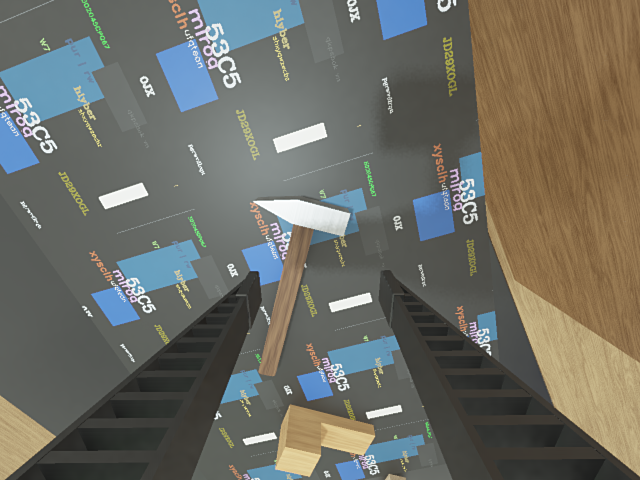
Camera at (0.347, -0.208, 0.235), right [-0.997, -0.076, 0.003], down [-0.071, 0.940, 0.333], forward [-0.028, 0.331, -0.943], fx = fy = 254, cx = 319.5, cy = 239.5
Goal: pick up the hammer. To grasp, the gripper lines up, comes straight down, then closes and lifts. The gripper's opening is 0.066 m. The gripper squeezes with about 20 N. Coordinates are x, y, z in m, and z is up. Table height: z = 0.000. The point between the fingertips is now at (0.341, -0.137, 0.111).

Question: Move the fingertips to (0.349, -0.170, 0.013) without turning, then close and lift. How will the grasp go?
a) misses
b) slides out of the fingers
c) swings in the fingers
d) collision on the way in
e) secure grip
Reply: d

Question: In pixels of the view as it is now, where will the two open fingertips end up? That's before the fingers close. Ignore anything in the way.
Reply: (276, 196) and (352, 195)
